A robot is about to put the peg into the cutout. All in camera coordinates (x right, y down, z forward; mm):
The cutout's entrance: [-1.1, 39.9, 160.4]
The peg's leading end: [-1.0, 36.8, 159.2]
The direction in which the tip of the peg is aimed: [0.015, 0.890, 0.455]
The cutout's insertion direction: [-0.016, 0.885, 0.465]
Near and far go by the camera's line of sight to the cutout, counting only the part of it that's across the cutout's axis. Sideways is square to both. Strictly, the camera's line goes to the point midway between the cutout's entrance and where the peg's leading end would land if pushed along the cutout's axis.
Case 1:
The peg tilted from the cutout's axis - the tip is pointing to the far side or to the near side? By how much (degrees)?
Near side, 0.6°
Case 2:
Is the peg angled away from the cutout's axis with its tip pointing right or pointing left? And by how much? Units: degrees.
Right, 1.8°
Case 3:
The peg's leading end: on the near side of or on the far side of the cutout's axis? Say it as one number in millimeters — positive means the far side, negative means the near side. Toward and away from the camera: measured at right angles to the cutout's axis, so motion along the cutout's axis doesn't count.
0.4
